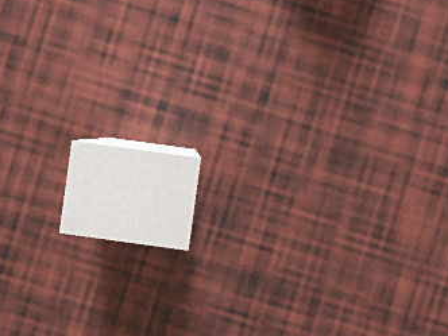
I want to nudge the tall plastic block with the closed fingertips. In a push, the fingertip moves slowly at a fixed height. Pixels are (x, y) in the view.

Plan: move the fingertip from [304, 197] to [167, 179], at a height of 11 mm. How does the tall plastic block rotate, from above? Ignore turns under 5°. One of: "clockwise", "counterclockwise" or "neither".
neither
